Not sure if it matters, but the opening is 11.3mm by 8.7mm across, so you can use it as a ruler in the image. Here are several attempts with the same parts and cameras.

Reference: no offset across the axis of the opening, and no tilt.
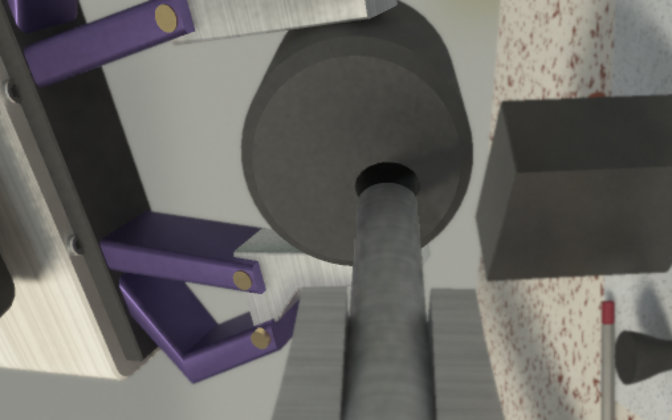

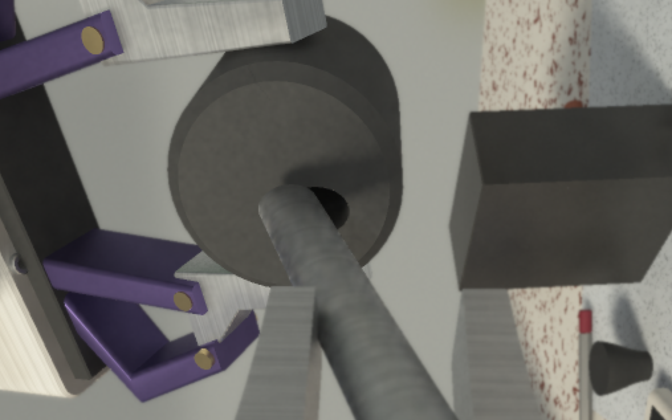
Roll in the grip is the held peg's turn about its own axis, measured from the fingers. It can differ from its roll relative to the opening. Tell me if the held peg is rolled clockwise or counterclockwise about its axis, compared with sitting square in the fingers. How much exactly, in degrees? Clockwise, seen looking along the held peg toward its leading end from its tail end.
0°
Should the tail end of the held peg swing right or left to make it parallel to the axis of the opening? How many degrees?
Left, 18°
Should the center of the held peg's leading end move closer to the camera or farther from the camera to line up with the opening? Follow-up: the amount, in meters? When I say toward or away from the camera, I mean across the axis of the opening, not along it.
Farther, 0.002 m
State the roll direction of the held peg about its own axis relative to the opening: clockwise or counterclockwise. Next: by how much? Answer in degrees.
0°
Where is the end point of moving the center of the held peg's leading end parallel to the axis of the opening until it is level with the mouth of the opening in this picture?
[291, 194]

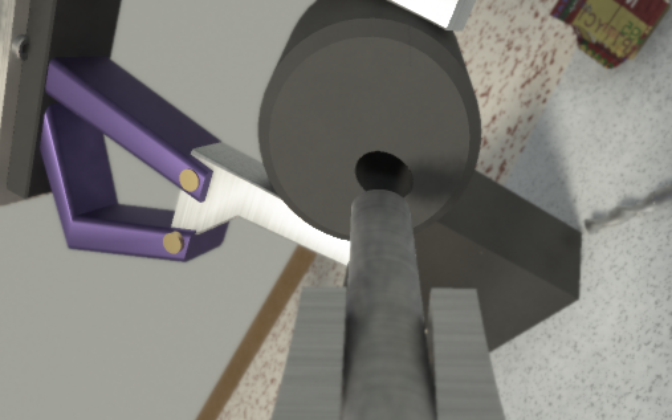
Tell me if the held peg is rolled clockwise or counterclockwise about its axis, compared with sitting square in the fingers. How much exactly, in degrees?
Clockwise, 9°
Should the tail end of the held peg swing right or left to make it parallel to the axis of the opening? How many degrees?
Left, 1°
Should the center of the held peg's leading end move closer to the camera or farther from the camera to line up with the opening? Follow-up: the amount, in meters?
0.000 m
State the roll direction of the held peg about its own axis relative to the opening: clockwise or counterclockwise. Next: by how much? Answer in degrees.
Counterclockwise, 23°
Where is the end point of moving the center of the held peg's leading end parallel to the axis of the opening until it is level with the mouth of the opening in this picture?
[381, 177]

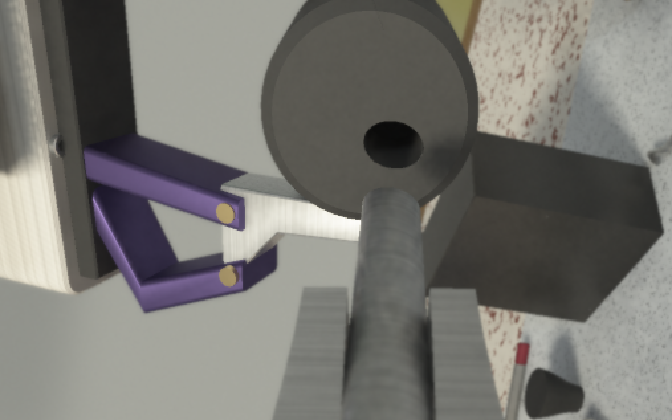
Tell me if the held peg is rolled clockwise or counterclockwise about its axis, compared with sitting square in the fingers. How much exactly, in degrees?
Clockwise, 16°
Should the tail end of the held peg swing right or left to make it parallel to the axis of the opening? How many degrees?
Right, 2°
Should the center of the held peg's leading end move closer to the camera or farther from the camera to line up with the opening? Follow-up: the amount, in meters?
Closer, 0.005 m
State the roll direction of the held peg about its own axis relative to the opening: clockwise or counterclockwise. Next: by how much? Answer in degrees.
Clockwise, 3°
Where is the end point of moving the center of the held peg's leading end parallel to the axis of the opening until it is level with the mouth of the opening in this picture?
[389, 170]

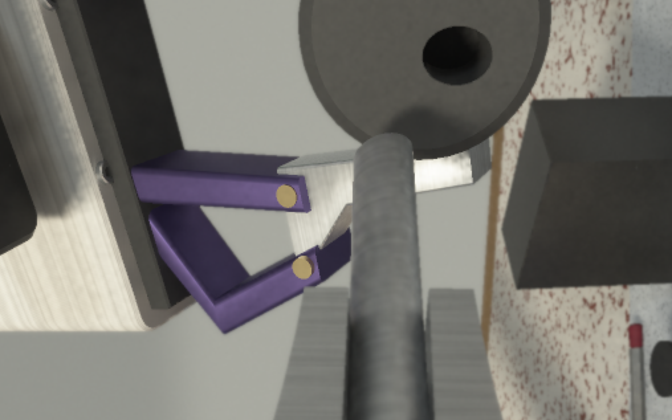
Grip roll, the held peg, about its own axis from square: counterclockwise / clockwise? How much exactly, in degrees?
Counterclockwise, 30°
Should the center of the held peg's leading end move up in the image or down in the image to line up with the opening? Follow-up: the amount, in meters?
Up, 0.014 m
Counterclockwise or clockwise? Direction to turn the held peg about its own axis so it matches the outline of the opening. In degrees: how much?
Clockwise, 30°
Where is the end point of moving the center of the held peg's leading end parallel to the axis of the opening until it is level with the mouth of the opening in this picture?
[383, 142]
